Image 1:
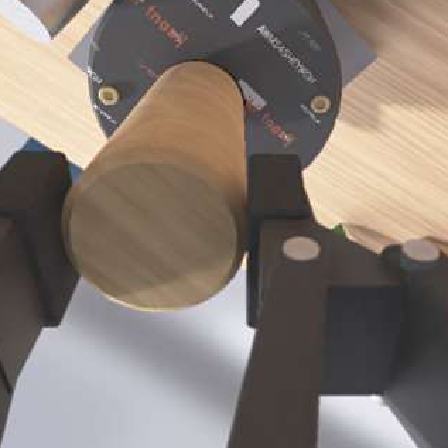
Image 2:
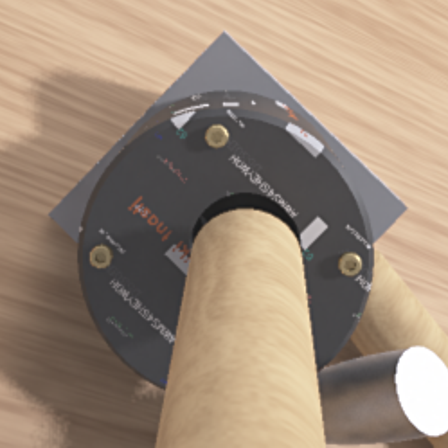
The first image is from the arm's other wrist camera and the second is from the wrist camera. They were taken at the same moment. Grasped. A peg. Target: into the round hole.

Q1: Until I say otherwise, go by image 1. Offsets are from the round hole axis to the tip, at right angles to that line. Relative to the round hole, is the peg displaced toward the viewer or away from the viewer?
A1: Toward the viewer
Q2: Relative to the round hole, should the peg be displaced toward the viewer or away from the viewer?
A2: Away from the viewer
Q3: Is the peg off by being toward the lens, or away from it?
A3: Toward the lens, 1.0 mm.
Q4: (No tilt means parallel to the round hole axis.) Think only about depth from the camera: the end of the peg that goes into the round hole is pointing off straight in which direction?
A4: Away from the camera
